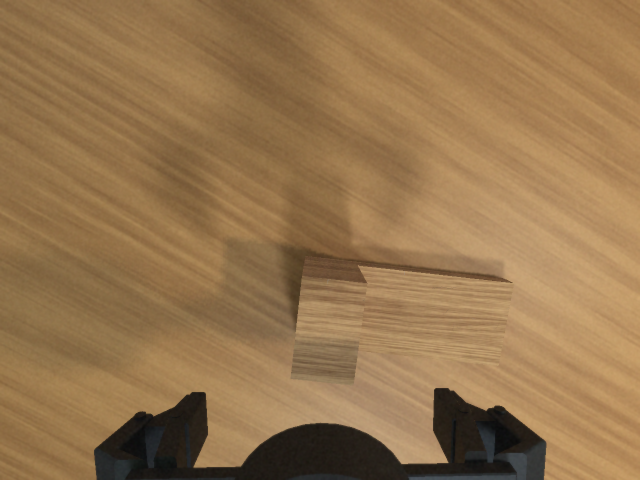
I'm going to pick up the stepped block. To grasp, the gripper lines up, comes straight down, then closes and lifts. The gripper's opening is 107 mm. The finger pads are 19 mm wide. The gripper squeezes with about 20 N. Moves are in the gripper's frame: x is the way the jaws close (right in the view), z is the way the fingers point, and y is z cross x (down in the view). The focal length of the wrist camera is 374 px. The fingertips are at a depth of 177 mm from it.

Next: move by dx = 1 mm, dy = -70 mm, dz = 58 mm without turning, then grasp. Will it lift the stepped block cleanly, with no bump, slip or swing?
No.

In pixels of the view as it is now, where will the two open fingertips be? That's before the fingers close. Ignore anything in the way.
(231, 247) and (409, 245)

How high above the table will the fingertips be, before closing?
35 mm

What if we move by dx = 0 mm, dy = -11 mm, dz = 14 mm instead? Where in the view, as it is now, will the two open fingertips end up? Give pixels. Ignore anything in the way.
(214, 377) and (425, 374)

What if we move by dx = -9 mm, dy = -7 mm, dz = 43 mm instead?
(212, 360) and (395, 357)
